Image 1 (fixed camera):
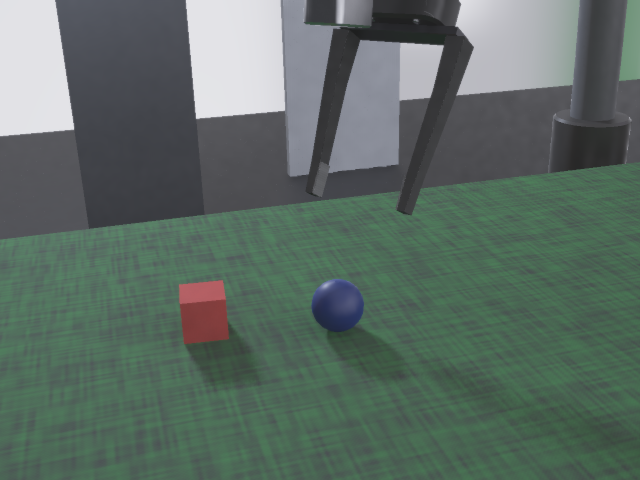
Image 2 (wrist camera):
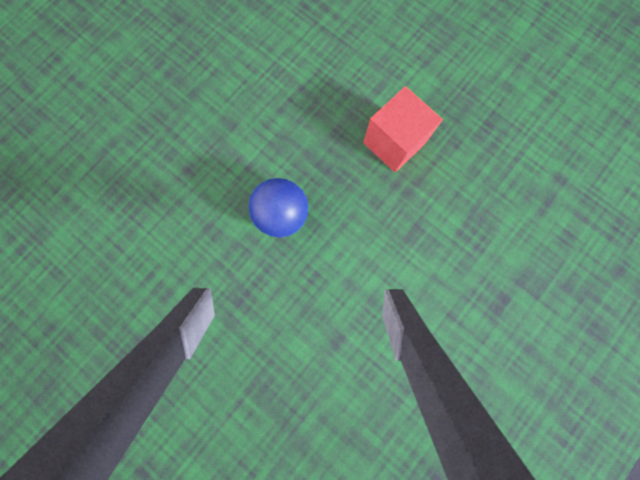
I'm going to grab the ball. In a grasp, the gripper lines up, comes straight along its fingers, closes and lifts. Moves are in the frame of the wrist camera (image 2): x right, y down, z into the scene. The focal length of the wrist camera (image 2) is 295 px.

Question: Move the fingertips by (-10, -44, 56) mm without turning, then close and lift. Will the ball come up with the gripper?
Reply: Yes

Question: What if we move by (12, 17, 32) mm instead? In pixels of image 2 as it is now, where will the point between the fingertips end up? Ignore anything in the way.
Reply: (328, 324)

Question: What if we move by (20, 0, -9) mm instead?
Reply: (354, 307)
